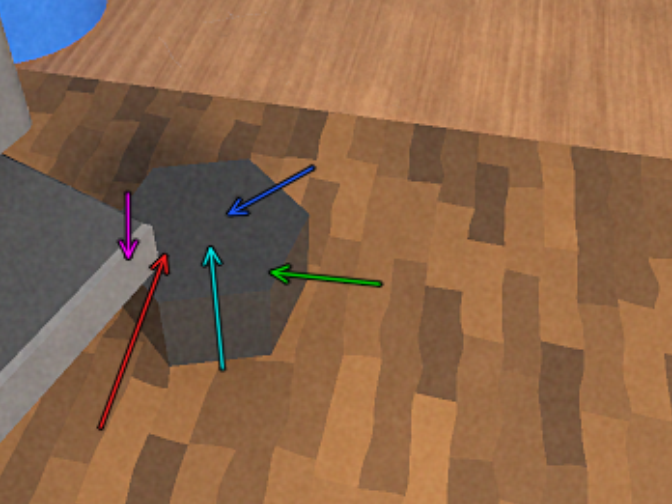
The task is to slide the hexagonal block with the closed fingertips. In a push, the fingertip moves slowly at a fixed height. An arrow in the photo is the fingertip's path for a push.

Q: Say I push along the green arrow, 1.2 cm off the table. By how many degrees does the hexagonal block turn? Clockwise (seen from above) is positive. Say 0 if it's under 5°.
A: 0
